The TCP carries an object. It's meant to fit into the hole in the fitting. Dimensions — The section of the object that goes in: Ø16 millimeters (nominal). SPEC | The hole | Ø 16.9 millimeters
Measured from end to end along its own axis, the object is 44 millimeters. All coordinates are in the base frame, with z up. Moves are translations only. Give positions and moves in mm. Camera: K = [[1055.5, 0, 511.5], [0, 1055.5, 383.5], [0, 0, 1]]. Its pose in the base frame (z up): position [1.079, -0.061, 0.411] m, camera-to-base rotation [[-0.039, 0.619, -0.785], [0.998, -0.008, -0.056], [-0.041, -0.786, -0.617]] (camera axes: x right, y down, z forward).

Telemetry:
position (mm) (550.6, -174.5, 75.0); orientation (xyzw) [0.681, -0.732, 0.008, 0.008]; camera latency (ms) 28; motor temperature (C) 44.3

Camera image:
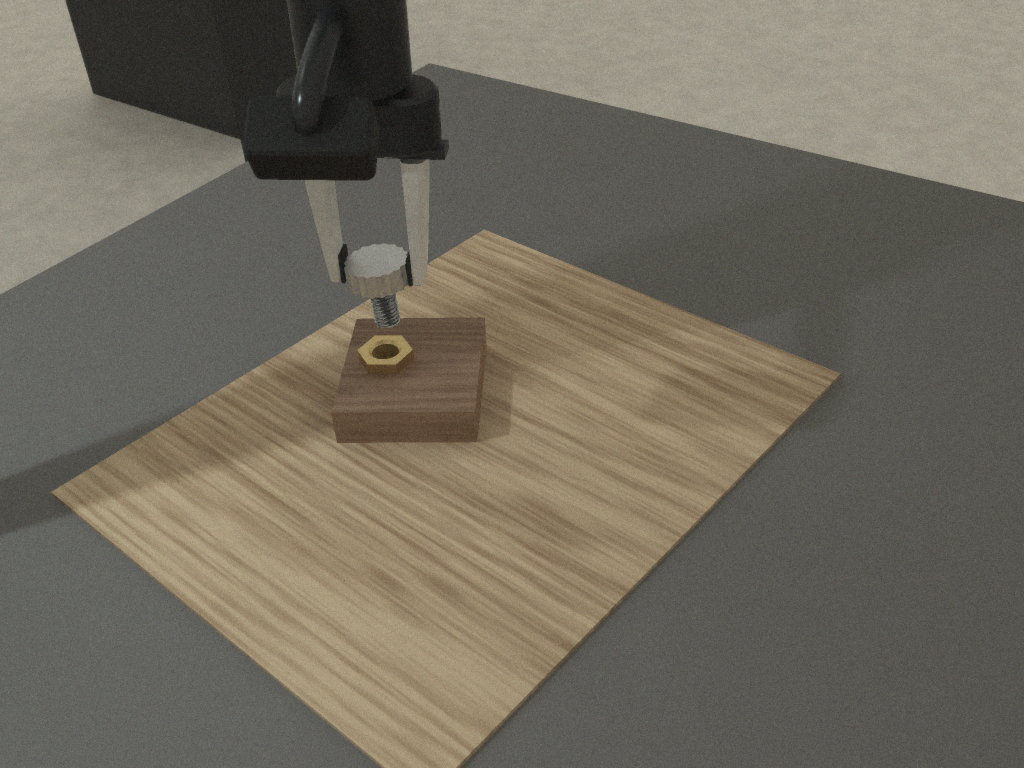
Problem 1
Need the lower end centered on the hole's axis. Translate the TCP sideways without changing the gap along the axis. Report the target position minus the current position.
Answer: (-0.1, -4.3, 0.0)
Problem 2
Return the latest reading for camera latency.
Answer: 28 ms
